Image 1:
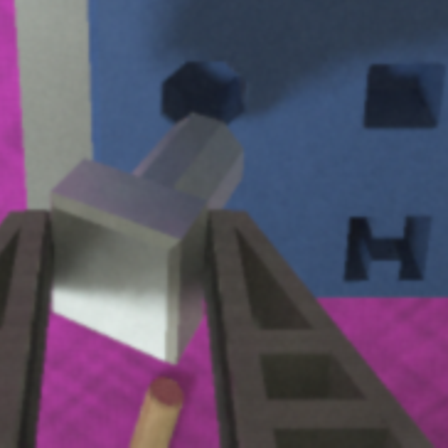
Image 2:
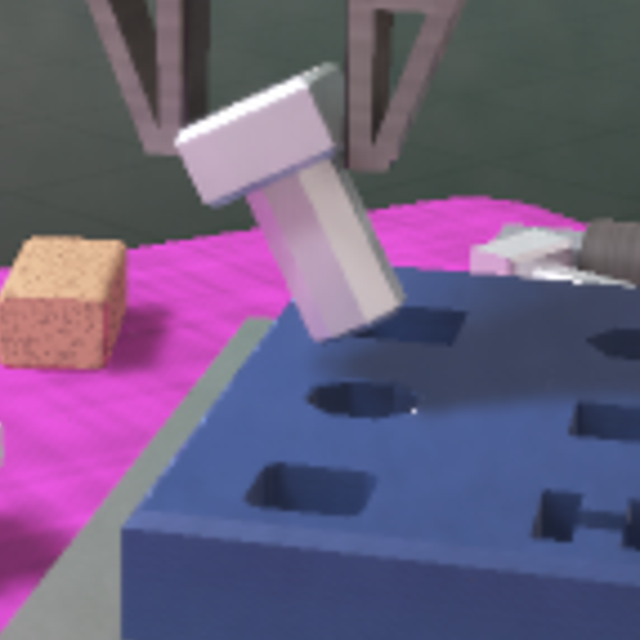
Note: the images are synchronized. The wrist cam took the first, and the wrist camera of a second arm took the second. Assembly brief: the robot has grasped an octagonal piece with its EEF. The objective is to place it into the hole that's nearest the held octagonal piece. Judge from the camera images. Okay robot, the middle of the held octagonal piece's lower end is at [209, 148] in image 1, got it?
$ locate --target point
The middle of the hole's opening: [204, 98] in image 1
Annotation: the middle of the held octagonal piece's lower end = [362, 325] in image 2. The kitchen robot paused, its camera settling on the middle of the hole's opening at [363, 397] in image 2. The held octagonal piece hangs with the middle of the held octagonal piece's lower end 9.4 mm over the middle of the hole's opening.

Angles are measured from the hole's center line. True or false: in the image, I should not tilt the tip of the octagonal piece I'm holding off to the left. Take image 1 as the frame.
False

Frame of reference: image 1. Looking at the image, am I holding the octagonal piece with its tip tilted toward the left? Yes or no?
No

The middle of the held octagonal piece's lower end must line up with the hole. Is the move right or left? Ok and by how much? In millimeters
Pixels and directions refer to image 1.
0.3 mm right

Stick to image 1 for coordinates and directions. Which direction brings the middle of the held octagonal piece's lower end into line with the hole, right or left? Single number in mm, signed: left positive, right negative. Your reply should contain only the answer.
-0.3

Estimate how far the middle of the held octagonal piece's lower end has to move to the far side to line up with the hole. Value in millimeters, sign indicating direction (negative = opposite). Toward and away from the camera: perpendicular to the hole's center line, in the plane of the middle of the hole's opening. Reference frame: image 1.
-1.7

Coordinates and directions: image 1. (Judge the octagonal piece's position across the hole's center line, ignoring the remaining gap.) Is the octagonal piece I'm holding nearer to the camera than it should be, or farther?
It's farther than it should be.

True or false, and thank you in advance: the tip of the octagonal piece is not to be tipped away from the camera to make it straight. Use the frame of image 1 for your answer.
True
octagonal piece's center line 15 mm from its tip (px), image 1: [162, 210]
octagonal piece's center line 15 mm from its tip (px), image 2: [307, 207]
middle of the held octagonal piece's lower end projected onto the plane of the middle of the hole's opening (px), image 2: [360, 402]
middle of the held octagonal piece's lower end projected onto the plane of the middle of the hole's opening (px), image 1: [203, 108]

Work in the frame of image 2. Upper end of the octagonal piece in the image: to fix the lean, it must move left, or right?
right

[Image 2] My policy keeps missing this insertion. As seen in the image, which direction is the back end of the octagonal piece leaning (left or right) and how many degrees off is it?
Left, 26.8 degrees
